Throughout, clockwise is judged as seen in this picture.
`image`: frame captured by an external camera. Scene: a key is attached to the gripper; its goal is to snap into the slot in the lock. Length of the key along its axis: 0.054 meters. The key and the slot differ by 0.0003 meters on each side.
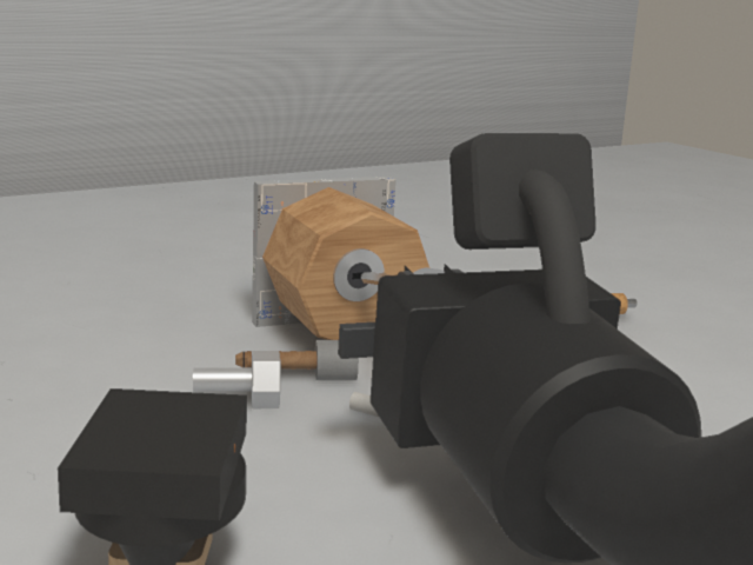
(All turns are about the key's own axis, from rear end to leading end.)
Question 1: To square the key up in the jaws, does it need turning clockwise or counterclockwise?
clockwise

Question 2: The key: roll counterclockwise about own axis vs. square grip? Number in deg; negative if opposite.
30
